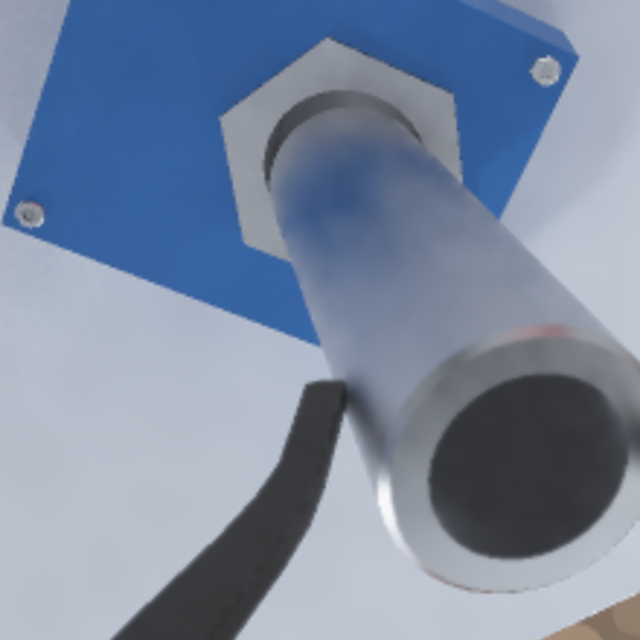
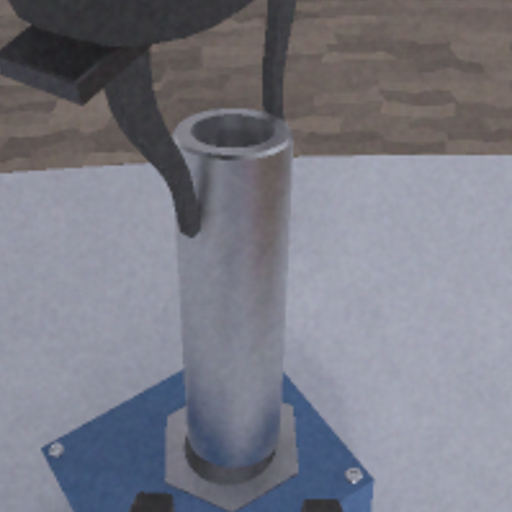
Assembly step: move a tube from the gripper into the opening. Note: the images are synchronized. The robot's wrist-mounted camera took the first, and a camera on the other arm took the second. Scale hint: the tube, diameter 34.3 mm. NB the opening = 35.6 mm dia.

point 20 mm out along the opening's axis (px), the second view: [223, 415]
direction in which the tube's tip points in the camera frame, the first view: [-0.29, -0.35, 0.89]
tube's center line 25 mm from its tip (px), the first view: [373, 221]
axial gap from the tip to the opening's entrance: 7.0 mm
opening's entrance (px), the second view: [230, 443]
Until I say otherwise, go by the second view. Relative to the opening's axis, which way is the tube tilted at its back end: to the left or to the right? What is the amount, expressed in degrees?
right, 8°
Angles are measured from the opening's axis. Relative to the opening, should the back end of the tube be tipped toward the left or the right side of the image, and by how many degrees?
Toward the left side, 8 degrees
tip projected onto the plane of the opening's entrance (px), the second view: [235, 442]
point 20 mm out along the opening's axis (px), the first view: [338, 200]
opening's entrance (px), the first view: [346, 171]
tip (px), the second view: [233, 432]
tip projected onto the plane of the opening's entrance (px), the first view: [353, 177]
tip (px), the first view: [351, 187]
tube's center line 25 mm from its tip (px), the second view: [233, 383]
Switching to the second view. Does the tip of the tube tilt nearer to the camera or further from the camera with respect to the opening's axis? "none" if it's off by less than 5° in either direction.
nearer
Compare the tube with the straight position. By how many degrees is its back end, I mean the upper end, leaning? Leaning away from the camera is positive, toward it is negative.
+11°
